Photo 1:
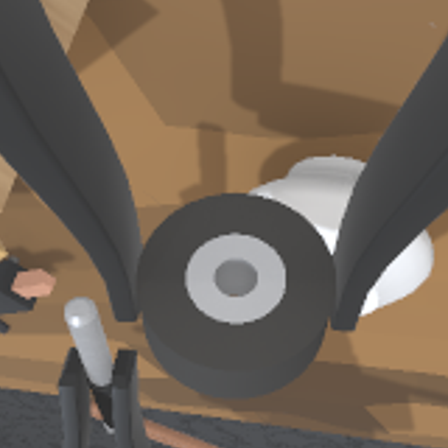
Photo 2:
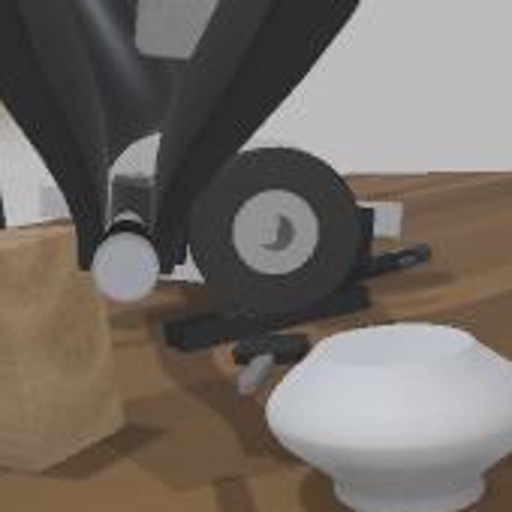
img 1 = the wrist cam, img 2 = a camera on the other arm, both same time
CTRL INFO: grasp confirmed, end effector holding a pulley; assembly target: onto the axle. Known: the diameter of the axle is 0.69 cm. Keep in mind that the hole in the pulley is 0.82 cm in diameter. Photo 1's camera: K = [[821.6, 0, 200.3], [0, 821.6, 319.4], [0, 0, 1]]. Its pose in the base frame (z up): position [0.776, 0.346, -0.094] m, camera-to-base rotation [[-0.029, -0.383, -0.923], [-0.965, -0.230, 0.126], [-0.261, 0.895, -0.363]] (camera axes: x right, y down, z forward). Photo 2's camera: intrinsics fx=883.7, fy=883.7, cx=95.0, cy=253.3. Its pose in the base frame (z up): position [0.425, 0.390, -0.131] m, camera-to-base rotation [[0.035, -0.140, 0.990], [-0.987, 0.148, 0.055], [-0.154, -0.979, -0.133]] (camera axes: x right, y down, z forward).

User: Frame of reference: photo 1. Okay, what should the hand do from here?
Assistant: Shift the pulley 32 mm left and 8 mm away from the camera. Then push it straight on.
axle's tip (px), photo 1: (79, 308)
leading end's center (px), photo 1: (234, 313)
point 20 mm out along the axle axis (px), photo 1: (62, 262)
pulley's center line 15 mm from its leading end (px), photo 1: (235, 279)
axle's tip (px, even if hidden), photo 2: (128, 227)
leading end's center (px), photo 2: (275, 232)
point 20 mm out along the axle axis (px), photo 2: (128, 221)
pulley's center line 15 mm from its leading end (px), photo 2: (265, 227)
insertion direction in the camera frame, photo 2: [-0.04, 0.10, -0.99]
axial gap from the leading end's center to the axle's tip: 2 mm
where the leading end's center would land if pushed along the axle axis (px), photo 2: (277, 233)
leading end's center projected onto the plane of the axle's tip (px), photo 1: (234, 317)

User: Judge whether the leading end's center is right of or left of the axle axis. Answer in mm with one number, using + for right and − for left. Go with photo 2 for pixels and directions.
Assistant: 33

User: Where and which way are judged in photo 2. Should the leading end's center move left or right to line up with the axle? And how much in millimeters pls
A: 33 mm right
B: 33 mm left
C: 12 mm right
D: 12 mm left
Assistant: B
